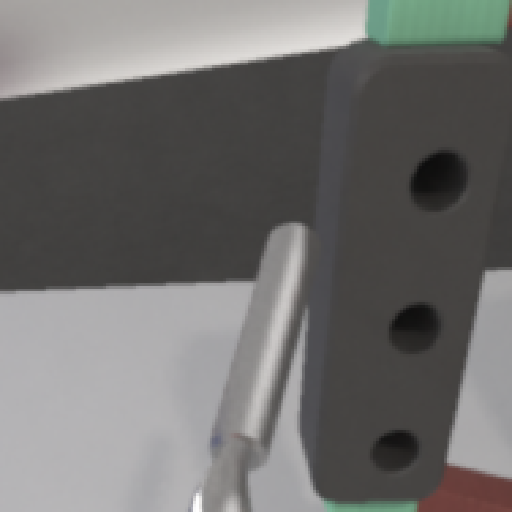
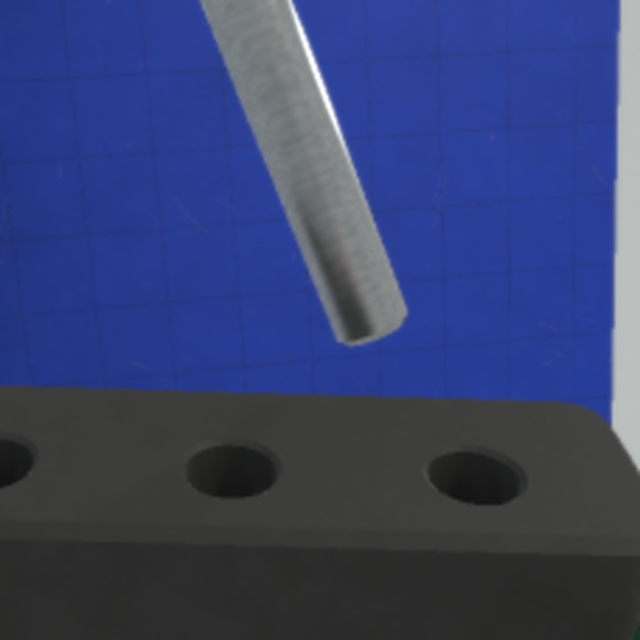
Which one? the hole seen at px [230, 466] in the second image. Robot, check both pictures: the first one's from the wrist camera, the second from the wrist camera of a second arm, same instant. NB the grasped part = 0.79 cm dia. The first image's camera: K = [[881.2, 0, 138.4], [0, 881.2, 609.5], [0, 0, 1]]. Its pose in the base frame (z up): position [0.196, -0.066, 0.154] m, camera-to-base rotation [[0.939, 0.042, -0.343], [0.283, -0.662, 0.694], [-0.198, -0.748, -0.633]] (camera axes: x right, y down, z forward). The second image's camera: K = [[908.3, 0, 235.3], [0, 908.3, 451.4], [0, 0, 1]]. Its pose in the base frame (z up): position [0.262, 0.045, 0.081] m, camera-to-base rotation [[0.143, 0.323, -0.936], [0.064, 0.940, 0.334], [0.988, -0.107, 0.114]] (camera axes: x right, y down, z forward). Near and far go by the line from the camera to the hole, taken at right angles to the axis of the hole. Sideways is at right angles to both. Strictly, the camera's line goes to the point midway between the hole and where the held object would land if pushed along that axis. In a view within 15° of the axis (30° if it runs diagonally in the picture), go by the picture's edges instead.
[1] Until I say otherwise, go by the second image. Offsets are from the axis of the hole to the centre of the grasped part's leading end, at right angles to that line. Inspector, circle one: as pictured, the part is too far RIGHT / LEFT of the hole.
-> Right
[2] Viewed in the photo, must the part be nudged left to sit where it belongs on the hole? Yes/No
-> Yes
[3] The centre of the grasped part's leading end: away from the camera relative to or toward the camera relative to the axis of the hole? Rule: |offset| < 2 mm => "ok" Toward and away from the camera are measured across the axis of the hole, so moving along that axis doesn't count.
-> Away
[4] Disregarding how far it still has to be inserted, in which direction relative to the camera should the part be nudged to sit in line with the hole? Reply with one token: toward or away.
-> toward
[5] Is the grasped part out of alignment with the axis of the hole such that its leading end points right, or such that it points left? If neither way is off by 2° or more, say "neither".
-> Right
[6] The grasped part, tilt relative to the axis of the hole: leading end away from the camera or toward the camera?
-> Toward
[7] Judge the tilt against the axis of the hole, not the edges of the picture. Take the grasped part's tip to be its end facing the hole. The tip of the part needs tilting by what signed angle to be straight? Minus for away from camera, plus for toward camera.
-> -14°
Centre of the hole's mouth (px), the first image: x=416, y=330
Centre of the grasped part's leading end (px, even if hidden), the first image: x=295, y=242
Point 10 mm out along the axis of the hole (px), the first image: x=430, y=354
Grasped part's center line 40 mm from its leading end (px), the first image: x=235, y=459
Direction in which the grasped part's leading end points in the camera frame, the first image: [0.26, -0.87, 0.42]
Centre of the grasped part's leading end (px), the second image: x=374, y=332
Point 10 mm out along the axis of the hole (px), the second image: x=233, y=367
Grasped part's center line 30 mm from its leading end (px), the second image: x=263, y=47
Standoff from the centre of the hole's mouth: 3 mm
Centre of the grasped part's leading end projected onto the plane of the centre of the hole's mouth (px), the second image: x=371, y=359
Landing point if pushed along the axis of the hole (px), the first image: x=292, y=237
